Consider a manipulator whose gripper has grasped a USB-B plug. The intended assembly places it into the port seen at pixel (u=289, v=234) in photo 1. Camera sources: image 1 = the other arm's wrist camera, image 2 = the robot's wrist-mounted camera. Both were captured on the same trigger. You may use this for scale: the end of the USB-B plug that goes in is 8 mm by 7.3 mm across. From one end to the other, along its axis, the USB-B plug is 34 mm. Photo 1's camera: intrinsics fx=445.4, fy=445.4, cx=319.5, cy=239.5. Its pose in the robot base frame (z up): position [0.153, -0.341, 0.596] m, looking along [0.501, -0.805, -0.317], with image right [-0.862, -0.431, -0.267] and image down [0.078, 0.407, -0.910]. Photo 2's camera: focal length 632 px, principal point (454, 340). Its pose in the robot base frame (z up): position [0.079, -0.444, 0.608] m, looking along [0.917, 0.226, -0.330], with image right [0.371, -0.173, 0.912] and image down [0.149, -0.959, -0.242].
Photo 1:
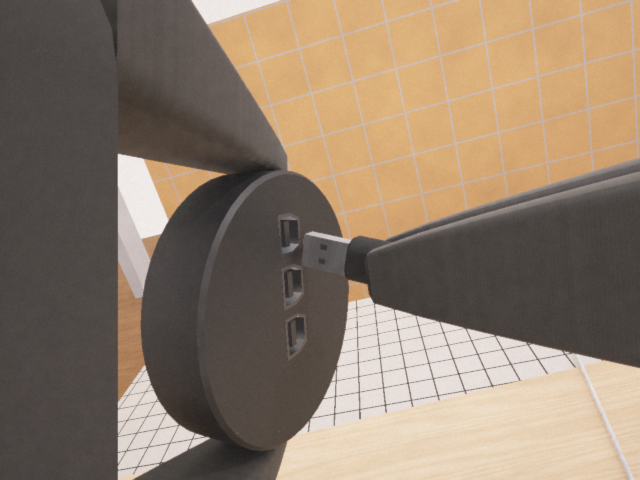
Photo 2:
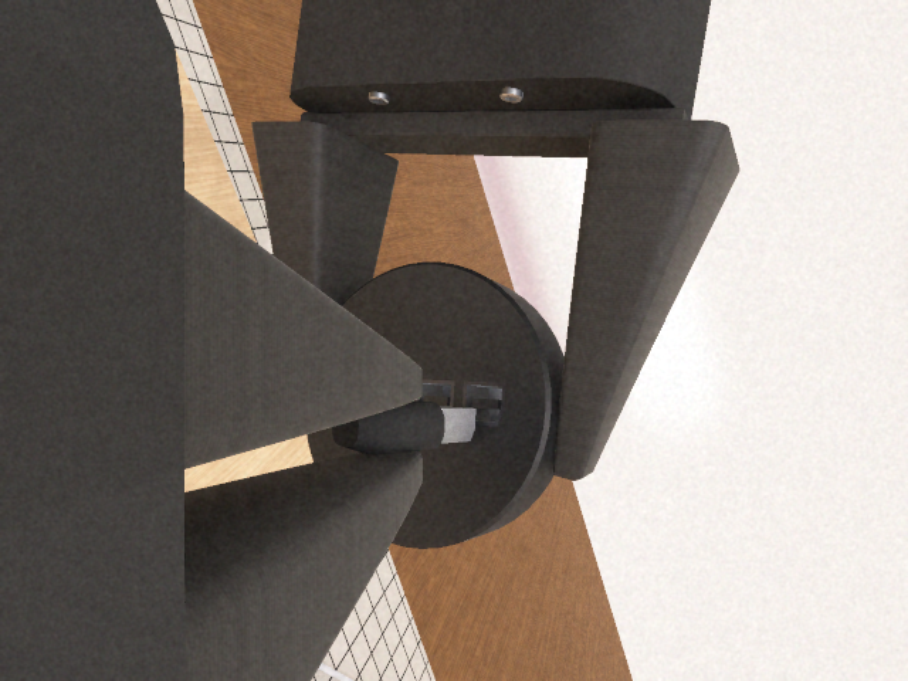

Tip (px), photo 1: (308, 247)
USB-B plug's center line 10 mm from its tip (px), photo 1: (344, 255)
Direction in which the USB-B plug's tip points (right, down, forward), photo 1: [-0.90, -0.20, 0.39]
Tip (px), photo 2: (461, 423)
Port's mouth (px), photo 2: (483, 403)
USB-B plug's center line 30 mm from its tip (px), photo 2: (362, 427)
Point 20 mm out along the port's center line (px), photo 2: (440, 400)
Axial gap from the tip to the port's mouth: 2.4 mm
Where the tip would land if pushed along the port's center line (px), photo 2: (466, 423)
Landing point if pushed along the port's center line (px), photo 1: (300, 246)
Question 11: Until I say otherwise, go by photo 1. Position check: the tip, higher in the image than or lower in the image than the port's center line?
Lower
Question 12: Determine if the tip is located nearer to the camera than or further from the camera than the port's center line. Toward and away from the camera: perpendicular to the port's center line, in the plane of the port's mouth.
Further
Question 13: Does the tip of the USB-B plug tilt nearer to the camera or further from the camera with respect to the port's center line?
Nearer
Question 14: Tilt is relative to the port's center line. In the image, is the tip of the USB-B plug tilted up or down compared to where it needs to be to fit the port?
up
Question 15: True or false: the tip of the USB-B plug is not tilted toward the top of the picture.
False
